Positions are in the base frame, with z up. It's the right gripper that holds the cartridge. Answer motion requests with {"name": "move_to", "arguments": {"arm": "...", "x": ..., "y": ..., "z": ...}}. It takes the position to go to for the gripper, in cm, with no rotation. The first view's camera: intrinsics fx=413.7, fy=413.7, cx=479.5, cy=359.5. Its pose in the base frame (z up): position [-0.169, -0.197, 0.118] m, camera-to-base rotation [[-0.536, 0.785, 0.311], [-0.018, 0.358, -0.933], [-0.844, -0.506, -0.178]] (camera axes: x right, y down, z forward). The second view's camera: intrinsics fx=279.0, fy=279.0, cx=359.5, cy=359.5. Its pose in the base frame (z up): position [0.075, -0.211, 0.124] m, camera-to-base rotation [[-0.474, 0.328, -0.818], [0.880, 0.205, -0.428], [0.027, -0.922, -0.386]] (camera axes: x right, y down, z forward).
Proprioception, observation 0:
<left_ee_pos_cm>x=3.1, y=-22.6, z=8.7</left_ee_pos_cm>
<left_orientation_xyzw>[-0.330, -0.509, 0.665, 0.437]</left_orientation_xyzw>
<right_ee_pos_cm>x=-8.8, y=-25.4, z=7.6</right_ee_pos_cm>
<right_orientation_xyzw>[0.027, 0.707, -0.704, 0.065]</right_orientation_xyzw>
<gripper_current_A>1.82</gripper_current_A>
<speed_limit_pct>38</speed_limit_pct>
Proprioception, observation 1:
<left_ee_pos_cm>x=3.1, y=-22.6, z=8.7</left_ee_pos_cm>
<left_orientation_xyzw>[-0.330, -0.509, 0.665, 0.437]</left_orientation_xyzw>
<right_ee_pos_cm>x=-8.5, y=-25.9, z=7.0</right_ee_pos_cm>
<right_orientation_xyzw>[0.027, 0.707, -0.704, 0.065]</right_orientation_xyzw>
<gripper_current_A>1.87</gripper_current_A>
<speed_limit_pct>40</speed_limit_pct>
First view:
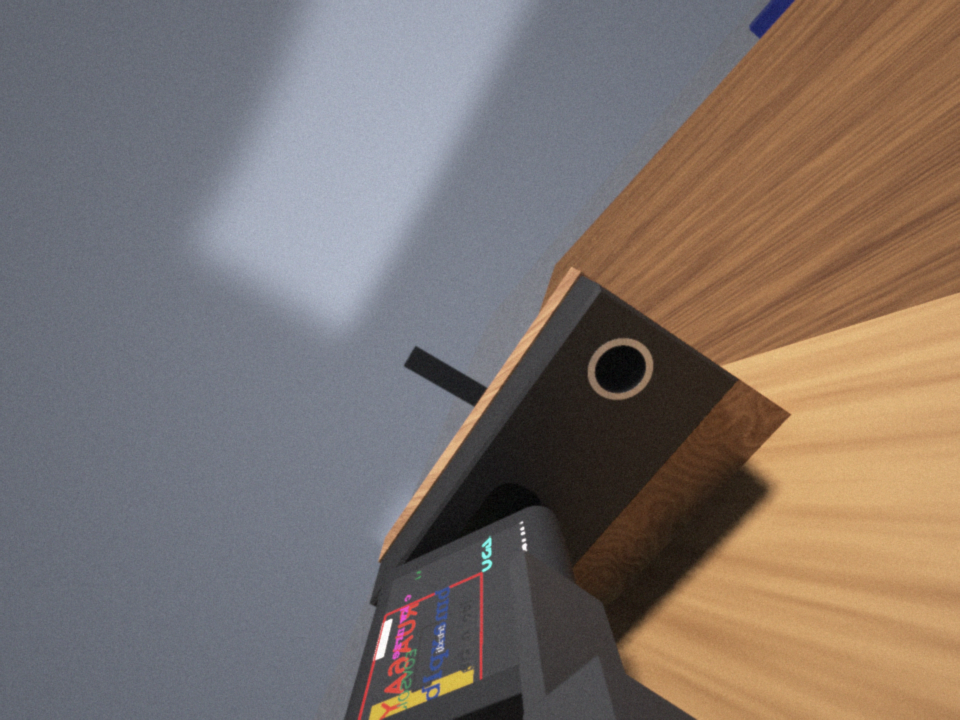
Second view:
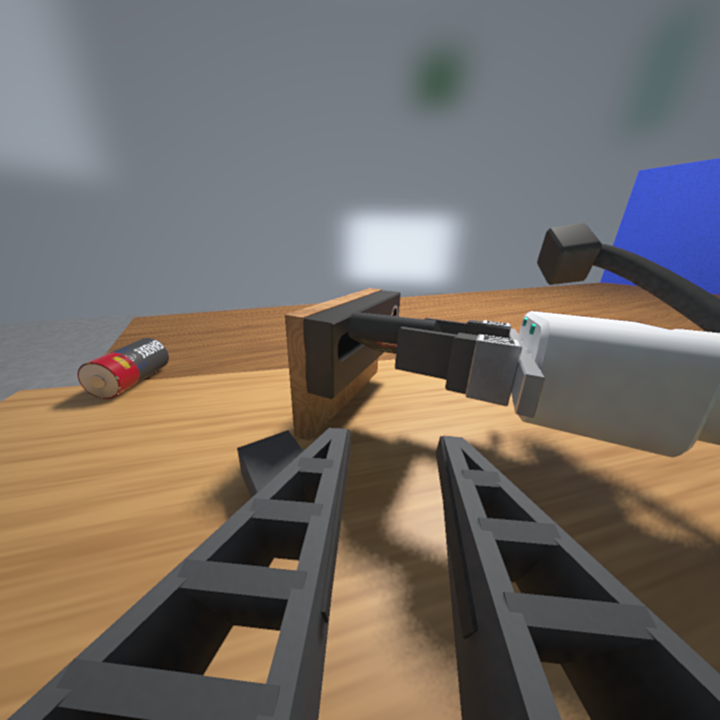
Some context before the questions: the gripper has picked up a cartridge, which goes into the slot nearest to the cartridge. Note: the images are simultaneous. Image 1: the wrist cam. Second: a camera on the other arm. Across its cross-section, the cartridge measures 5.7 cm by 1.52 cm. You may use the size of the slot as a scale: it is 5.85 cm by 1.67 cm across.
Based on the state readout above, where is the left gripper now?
x=3.1, y=-22.6, z=8.7
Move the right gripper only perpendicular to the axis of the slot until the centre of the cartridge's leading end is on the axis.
{"name": "move_to", "arguments": {"arm": "right", "x": -8.2, "y": -25.9, "z": 6.7}}
